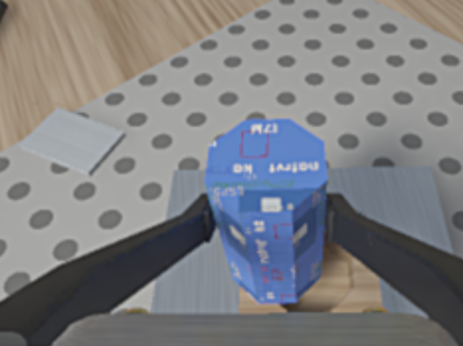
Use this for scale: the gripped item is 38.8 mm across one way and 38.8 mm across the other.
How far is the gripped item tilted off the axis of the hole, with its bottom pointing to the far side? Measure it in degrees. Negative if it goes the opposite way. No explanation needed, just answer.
0.1
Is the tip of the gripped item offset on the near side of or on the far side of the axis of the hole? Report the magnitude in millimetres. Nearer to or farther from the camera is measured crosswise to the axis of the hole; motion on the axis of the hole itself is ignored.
Far side, 1.0 mm
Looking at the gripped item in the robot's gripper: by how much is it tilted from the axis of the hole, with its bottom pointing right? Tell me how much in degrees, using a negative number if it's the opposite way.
1.7
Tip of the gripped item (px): [276, 262]
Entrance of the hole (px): [307, 267]
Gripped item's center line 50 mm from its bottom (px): [269, 198]
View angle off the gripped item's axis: 27.5°
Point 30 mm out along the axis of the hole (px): [309, 233]
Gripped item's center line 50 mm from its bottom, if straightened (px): [274, 198]
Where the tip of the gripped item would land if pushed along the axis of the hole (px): [276, 265]
